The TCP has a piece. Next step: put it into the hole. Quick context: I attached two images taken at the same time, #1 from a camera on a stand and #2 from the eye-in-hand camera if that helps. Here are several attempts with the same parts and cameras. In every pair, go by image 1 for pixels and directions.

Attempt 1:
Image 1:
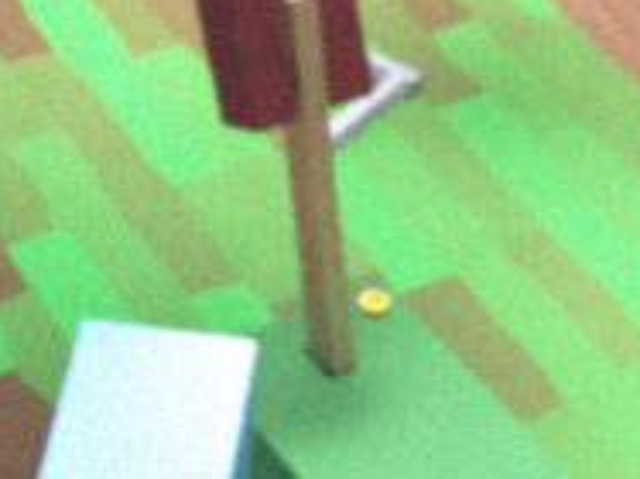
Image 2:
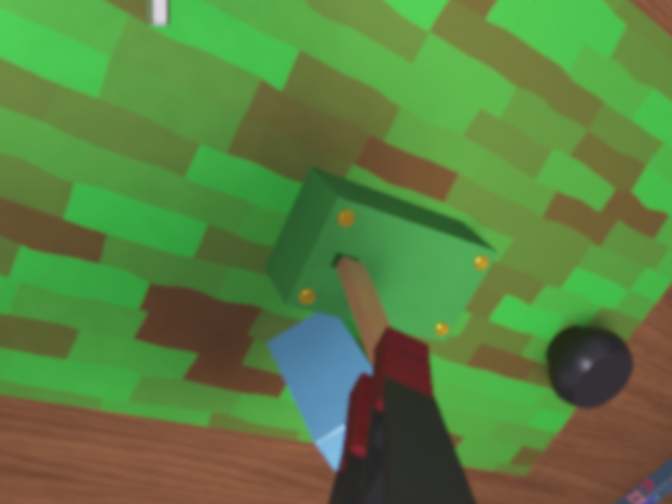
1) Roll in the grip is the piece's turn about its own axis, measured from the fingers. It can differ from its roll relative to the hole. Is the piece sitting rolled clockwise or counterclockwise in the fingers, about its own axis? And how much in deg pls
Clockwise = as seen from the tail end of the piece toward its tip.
clockwise, 1°

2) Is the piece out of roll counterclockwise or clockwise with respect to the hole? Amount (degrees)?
clockwise, 1°

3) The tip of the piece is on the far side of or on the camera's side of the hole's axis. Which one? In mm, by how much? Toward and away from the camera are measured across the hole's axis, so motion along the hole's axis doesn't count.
camera's side, 1.3 mm

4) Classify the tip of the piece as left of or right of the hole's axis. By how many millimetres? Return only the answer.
right, 0.9 mm

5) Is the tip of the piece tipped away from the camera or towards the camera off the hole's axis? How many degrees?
towards, 3°
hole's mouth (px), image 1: (328, 359)

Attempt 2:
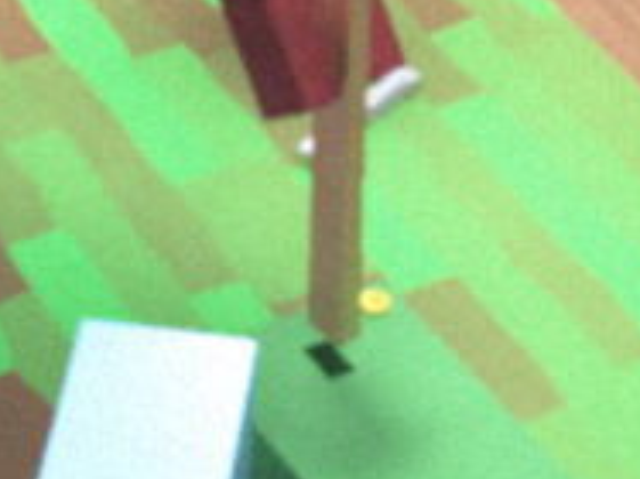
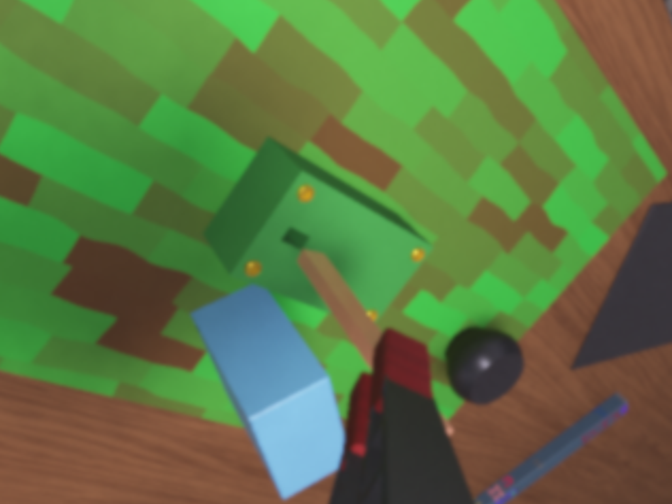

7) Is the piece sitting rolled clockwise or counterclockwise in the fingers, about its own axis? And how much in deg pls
0°

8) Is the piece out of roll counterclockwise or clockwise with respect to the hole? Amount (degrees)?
counterclockwise, 11°

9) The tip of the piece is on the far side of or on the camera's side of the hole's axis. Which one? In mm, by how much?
camera's side, 2.3 mm

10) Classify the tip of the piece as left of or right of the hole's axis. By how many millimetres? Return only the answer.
right, 0.5 mm

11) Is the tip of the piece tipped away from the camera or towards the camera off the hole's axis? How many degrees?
away, 2°
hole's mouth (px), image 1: (328, 359)

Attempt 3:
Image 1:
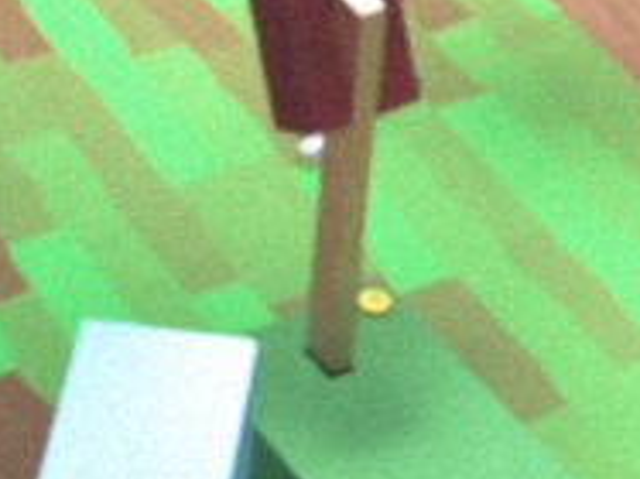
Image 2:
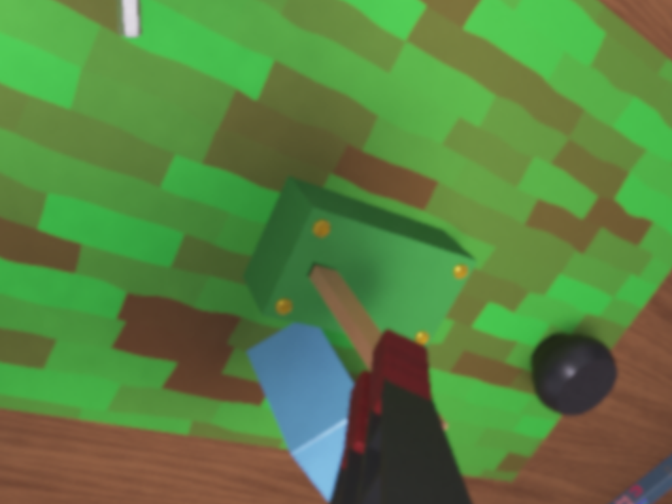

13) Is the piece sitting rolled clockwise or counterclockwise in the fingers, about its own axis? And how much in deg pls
0°

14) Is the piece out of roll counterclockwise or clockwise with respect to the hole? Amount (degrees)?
0°

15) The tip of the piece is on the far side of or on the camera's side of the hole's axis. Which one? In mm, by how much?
0.0 mm

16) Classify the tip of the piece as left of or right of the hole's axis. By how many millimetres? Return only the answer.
0.0 mm

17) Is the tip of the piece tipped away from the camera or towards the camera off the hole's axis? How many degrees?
0°
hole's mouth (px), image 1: (328, 359)

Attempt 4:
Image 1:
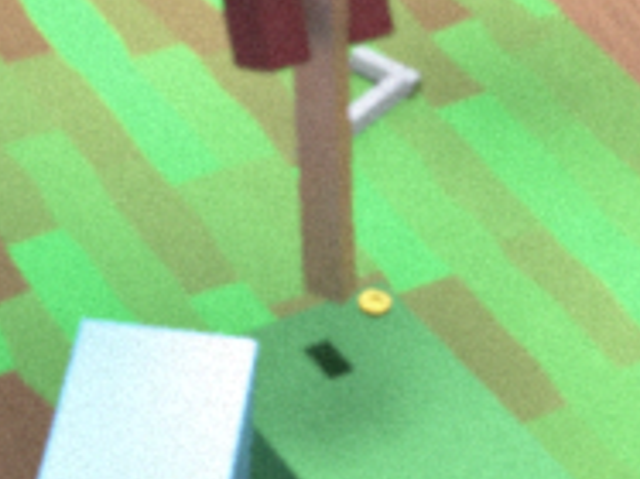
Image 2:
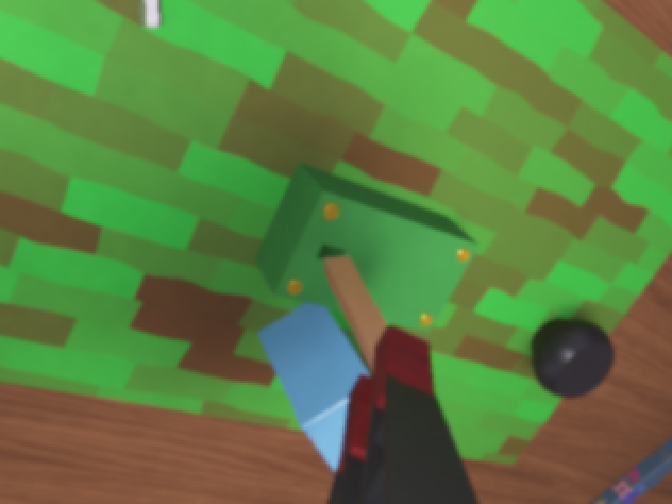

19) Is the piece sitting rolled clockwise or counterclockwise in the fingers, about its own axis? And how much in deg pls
counterclockwise, 24°

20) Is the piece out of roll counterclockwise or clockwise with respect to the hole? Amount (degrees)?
counterclockwise, 24°

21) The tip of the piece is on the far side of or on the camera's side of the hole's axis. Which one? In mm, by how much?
far side, 4.6 mm

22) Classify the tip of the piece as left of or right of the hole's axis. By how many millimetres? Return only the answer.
left, 0.8 mm

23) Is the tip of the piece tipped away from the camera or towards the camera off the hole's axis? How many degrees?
away, 1°
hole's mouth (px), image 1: (328, 359)
